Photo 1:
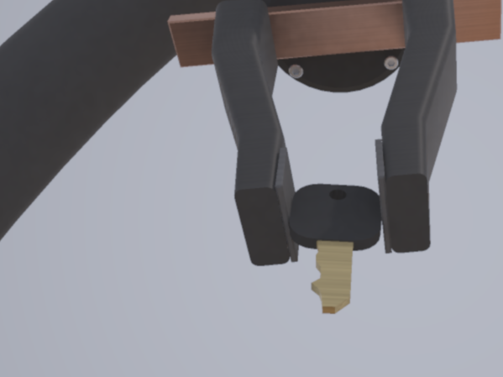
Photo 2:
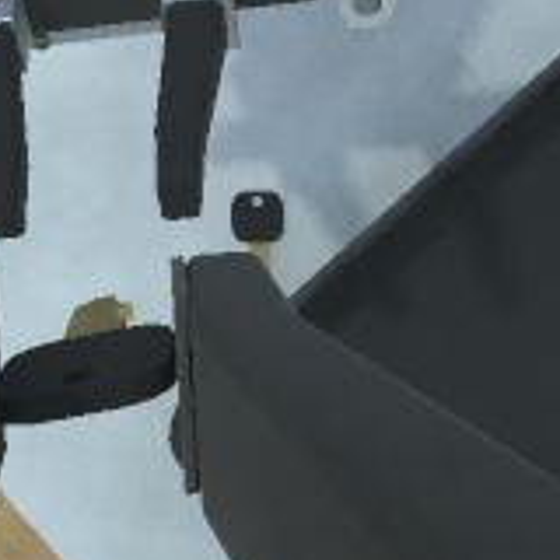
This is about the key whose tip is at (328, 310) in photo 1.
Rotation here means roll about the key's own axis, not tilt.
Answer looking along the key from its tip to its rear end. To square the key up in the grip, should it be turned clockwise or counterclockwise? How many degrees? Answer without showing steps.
counterclockwise, 8.3 degrees

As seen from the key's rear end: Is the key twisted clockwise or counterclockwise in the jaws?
counterclockwise

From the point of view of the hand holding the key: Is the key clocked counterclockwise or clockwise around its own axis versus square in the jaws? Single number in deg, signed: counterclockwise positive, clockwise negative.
8.3

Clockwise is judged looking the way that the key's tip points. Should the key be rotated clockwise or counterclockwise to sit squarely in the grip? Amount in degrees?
clockwise, 8.3 degrees
